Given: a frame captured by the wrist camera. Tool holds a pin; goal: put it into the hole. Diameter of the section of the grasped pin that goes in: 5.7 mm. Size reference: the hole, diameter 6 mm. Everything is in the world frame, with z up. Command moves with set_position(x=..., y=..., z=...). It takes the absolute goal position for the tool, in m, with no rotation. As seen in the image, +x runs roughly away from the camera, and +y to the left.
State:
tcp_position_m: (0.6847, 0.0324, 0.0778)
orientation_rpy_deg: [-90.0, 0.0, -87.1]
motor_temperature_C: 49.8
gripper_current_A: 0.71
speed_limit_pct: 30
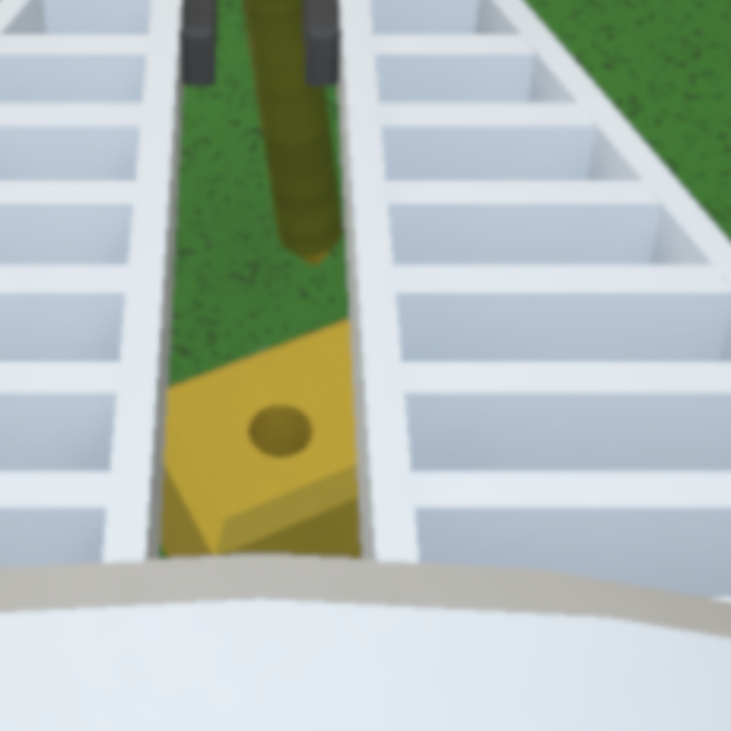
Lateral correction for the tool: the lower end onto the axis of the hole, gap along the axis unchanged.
set_position(x=0.6835, y=0.0351, z=0.0778)

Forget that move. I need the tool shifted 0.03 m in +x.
set_position(x=0.7147, y=0.0324, z=0.0778)
